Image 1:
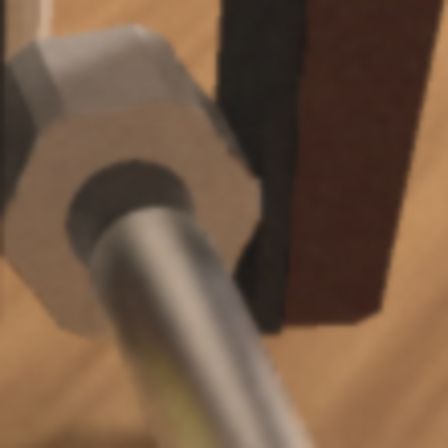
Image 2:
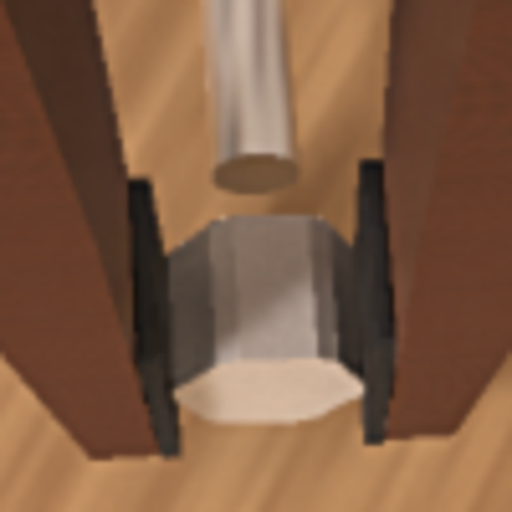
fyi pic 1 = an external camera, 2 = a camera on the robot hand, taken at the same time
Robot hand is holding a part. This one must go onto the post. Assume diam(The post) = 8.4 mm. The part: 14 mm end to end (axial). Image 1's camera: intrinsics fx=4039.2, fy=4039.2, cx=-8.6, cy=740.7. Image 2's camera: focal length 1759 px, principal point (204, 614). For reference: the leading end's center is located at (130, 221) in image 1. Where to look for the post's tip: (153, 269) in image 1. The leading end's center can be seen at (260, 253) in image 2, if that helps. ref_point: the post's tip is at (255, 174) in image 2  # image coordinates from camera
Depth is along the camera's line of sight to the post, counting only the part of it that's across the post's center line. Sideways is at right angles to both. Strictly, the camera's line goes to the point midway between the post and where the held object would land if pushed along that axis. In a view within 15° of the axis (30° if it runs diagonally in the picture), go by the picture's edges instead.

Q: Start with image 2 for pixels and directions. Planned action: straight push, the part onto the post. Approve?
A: Yes. It's lined up and straight, so push it straight on.
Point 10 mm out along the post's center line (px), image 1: (125, 209)
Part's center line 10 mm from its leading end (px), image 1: (104, 164)
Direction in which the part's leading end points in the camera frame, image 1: [0.15, 0.50, -0.85]
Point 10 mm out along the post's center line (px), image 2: (261, 272)
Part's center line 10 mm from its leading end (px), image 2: (266, 353)
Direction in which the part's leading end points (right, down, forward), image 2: [-0.05, -0.97, 0.23]
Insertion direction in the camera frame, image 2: [-0.05, -0.97, 0.23]
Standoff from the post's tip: 8.0 mm
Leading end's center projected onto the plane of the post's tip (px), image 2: (255, 174)
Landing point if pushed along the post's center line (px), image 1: (153, 269)
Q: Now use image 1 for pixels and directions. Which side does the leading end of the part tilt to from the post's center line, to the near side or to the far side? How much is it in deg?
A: 0°
